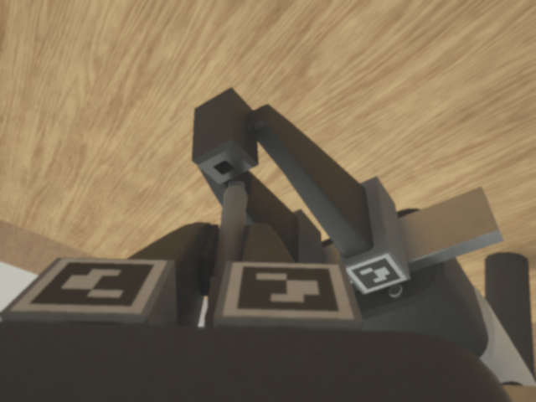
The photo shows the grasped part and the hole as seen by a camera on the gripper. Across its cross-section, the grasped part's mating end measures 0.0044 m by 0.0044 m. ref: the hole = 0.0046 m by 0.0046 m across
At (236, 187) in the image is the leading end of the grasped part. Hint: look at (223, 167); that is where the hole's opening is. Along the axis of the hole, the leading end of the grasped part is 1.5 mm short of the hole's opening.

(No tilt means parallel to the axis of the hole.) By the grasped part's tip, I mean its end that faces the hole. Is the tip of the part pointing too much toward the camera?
No
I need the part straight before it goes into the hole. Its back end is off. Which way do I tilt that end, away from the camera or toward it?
Away from the camera.
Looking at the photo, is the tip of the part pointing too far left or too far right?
It's pointing too far right.
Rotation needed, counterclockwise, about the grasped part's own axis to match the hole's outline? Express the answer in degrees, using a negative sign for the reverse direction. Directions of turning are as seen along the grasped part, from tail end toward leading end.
+34
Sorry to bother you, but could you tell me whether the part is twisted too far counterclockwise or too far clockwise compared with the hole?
Clockwise
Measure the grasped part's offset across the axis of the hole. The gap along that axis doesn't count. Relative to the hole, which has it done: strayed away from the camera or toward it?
away
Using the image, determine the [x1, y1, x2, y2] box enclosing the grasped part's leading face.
[228, 180, 244, 193]
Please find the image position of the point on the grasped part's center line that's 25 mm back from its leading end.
(229, 248)
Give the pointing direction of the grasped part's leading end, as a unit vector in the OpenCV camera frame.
[0.02, -0.62, 0.78]
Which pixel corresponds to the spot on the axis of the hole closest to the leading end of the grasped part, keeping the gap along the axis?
(223, 171)
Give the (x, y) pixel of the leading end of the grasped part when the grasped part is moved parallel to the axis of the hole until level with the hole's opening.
(236, 183)
